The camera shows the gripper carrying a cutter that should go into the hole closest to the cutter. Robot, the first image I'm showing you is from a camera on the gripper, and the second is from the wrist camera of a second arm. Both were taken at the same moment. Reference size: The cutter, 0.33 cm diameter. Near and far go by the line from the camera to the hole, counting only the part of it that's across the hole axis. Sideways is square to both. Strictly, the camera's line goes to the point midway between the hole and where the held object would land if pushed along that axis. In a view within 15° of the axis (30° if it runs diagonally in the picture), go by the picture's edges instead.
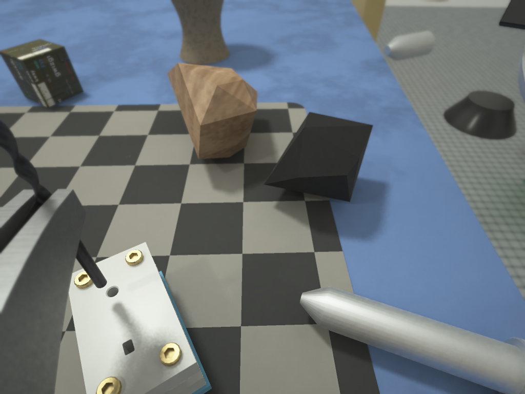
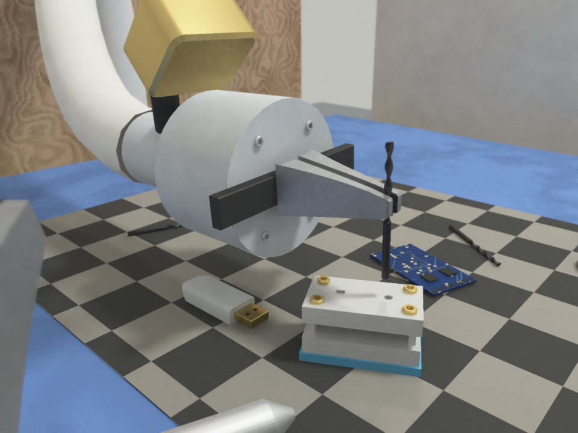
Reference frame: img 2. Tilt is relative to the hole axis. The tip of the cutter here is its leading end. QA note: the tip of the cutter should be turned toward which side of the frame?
Left
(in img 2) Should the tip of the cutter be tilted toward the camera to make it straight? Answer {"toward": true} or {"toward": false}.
{"toward": true}
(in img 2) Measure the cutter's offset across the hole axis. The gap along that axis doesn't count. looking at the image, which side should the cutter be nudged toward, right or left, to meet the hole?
right
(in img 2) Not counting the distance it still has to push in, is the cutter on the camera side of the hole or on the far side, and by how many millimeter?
On the far side, 0.8 mm.
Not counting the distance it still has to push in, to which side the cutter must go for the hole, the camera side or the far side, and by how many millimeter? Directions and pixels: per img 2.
To the camera side, 0.8 mm.
